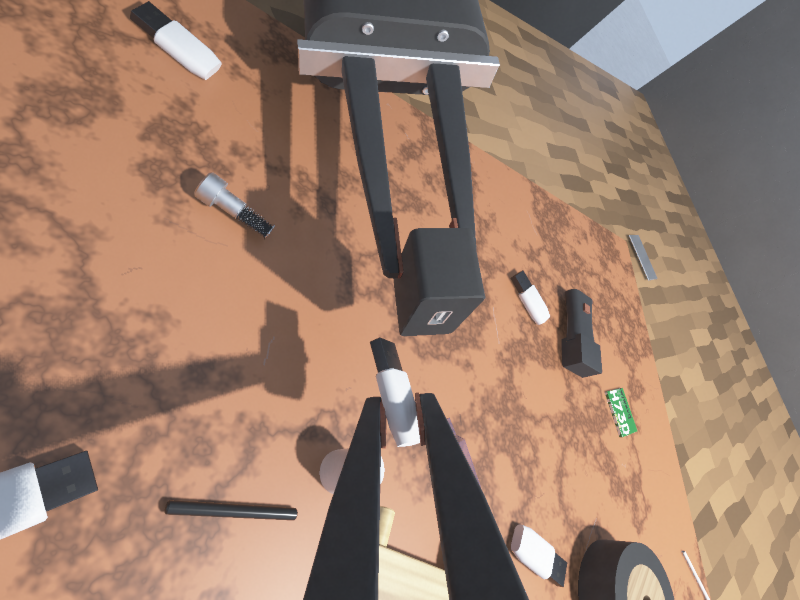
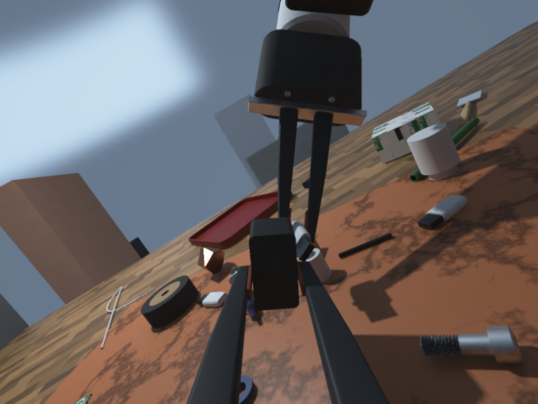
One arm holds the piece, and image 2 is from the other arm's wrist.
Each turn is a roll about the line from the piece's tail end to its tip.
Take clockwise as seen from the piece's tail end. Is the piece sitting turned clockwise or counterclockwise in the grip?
Counterclockwise
